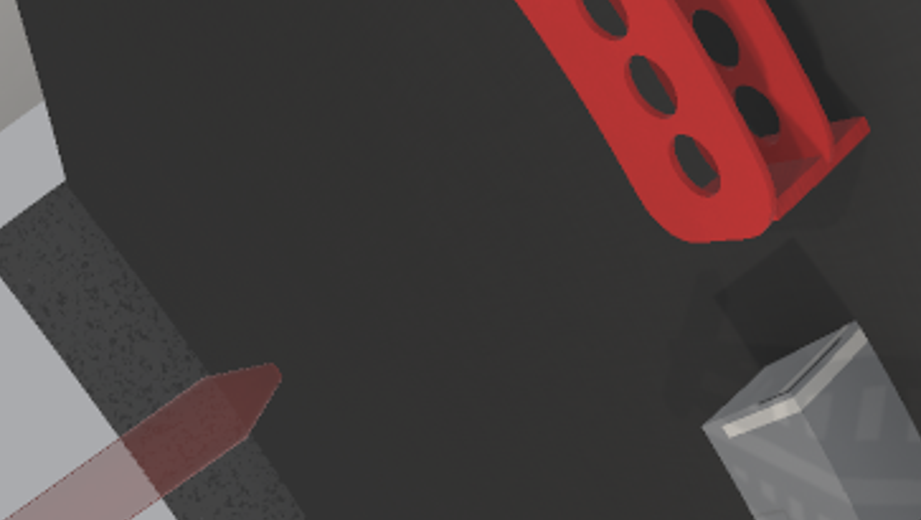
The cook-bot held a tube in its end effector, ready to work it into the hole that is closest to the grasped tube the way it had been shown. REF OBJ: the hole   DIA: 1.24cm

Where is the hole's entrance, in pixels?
(650, 87)
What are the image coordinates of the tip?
(277, 370)
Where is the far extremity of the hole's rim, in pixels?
(634, 99)
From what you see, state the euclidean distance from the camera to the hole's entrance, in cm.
17.4 cm
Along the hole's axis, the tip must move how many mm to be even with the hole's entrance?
89.9 mm
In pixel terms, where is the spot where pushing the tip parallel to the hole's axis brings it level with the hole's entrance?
(664, 87)
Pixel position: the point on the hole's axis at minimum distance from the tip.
(268, 364)
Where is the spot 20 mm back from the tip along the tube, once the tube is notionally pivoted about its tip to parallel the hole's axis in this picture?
(167, 448)
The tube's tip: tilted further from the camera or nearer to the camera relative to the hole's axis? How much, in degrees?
0 deg
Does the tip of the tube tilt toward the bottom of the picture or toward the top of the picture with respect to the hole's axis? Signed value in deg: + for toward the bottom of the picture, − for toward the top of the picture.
0
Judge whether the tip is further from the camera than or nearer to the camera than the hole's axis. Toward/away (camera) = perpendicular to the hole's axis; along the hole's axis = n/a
Nearer
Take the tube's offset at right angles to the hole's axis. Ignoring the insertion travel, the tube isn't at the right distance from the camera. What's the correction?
Move it farther from the camera.
